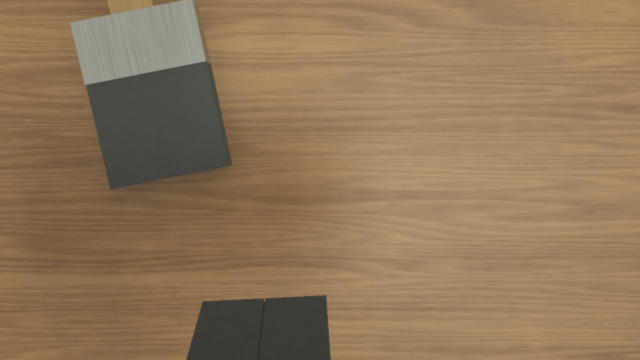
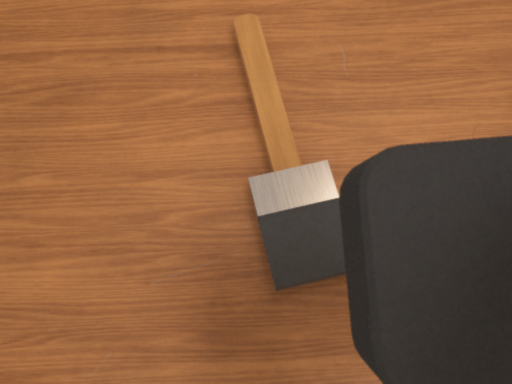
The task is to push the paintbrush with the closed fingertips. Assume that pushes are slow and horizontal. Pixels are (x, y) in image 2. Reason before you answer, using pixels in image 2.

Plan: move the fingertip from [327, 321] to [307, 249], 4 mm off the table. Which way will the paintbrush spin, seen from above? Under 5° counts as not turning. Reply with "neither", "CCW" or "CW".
Center of mass: [286, 168]
The line of the push goes through the center of mass.
That leaves almost no lever to turn it.
Answer: neither
